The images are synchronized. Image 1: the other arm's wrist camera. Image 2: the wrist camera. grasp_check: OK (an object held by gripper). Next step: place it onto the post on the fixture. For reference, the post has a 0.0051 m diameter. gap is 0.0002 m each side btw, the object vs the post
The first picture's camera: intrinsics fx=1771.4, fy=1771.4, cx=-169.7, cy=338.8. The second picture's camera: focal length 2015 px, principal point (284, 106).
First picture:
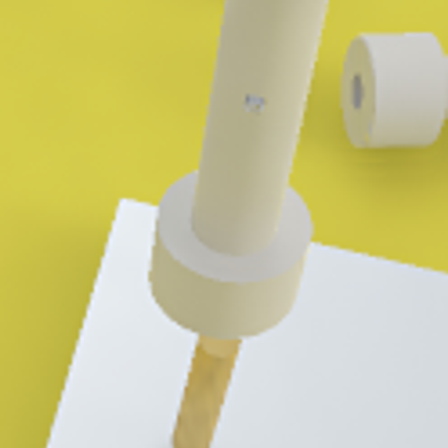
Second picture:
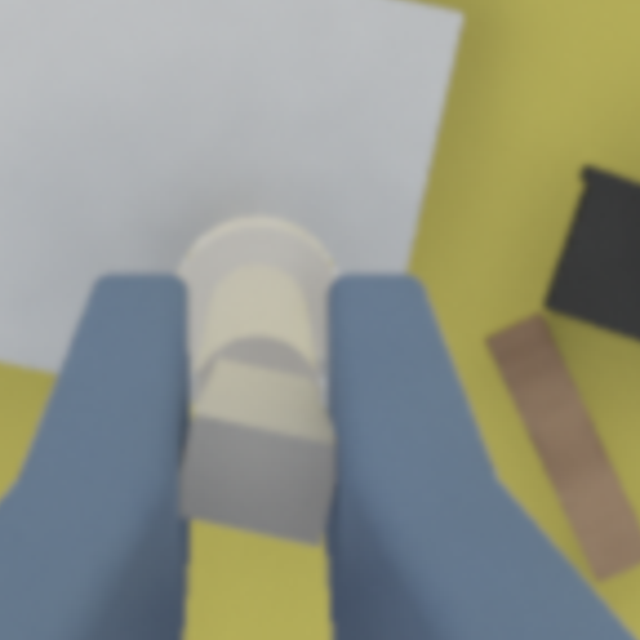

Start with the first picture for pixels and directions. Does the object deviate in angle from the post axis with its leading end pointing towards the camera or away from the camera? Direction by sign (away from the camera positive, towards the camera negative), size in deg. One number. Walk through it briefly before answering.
Leading end at (222, 282)
30 mm back along its center line: (257, 99)
If it were straight, that would be at (269, 106)
The difference has a component of 4.9 px away from the camera
At about 7.31 px/mm, that's 4.9 / 7.31 = 0.7 mm
Its tail end leans asin(0.7 / 30) = 1° that way, so its leading end points towards the camera
So: -1
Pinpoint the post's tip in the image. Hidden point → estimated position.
(219, 339)
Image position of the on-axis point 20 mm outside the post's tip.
(248, 237)
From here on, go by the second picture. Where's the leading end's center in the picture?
(257, 299)
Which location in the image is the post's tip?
(254, 276)
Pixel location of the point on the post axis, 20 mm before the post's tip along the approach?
(260, 292)
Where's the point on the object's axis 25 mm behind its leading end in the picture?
(257, 336)
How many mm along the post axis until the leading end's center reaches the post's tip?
11.5 mm
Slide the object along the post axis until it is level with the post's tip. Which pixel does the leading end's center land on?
(254, 289)
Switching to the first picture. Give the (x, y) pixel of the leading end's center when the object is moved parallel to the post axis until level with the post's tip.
(207, 338)
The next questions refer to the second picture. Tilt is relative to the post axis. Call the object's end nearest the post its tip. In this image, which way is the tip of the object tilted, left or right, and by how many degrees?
Right, 2 degrees
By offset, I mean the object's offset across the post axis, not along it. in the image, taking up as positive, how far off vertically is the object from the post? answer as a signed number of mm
-1.5 mm
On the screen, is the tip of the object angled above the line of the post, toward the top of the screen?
Yes
